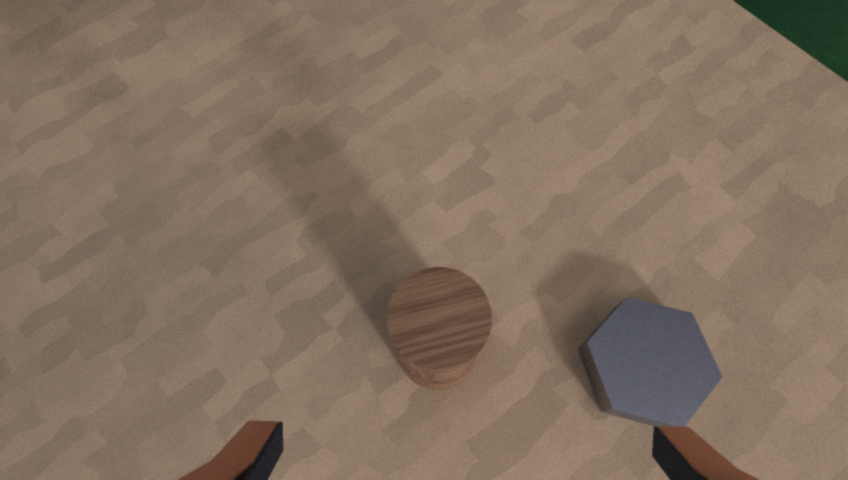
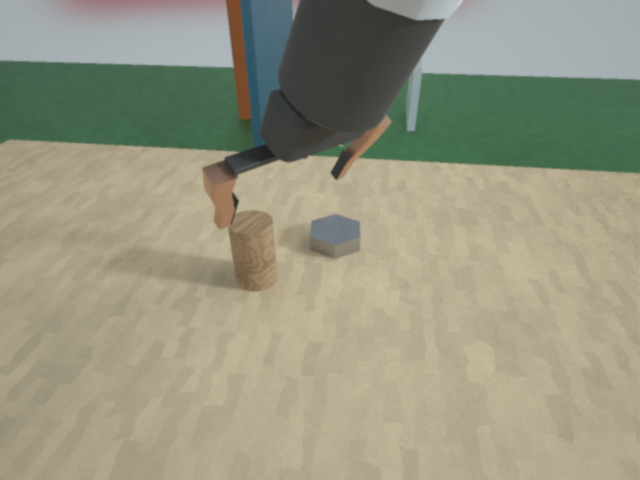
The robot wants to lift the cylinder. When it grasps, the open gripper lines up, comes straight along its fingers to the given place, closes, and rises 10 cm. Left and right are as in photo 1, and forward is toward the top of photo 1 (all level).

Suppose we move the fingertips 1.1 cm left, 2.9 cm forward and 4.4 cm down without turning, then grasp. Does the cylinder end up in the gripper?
No.

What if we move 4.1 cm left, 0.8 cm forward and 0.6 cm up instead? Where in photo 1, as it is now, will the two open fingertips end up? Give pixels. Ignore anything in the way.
(142, 406) and (513, 411)

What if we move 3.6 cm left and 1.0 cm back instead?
(156, 471) and (531, 477)

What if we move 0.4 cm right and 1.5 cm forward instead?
(302, 383) and (658, 387)
